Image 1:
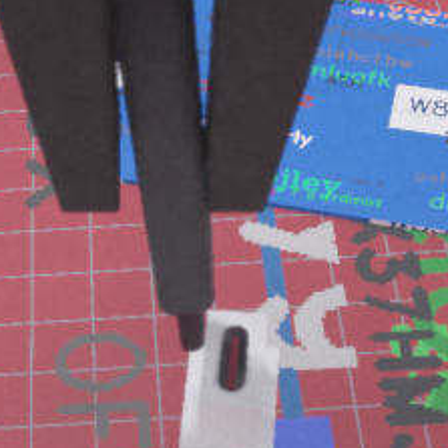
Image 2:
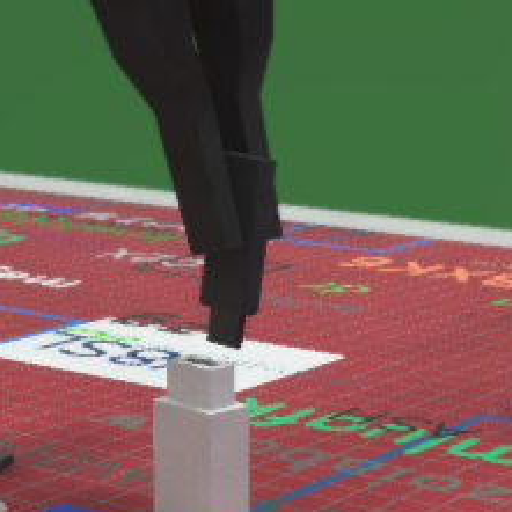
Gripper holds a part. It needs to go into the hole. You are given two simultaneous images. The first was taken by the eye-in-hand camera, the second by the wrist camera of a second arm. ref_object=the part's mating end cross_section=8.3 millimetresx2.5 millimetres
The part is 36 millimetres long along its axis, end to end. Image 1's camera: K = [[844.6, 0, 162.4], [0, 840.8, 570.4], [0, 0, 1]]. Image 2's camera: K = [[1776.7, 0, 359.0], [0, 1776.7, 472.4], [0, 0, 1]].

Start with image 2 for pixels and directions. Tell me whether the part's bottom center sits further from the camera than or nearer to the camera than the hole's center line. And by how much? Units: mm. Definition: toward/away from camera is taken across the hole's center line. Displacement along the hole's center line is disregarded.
Further, 1.9 mm
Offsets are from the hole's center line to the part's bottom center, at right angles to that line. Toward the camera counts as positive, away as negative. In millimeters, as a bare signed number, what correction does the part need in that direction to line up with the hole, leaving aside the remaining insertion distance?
1.9
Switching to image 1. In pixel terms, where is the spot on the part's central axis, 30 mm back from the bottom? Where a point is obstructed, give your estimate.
[157, 25]
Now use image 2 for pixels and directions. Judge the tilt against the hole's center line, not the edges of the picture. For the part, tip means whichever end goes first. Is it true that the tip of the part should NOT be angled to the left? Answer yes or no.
yes
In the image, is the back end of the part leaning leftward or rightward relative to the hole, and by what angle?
Rightward, 7°
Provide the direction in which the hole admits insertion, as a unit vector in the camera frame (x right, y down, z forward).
[-0.02, 0.96, 0.28]
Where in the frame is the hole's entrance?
[200, 362]
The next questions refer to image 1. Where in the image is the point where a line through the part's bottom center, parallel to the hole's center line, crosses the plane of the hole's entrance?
[192, 342]
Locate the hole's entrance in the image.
[233, 357]
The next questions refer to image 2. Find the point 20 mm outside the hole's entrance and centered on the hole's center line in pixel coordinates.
[200, 259]
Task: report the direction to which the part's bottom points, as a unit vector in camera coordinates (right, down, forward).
[-0.14, 0.96, 0.25]
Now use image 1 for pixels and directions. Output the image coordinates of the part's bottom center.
[192, 323]
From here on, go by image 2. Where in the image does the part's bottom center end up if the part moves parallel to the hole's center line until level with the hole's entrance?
[224, 359]
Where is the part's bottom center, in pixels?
[223, 345]
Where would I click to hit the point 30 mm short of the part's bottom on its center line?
[242, 190]
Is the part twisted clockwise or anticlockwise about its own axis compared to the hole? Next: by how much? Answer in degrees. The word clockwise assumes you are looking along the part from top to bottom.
Anticlockwise, 6 deg
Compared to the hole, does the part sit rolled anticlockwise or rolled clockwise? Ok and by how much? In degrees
Anticlockwise, 6 deg
